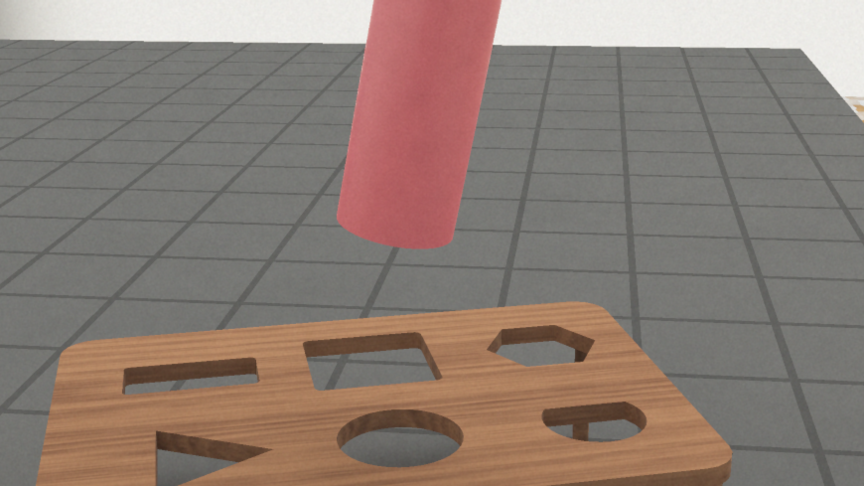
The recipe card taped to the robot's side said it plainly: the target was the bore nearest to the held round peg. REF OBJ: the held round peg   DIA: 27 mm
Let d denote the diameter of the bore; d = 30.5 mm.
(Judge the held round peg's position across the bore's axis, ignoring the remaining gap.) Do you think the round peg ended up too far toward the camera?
No

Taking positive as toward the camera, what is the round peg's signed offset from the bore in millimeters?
-2.3 mm

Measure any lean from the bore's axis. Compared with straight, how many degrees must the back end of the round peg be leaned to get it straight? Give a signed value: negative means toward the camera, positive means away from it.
+2°

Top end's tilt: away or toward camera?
toward

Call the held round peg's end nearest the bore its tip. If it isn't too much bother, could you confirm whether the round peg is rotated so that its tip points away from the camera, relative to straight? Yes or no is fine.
Yes

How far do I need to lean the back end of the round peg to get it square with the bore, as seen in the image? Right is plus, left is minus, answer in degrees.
-11°
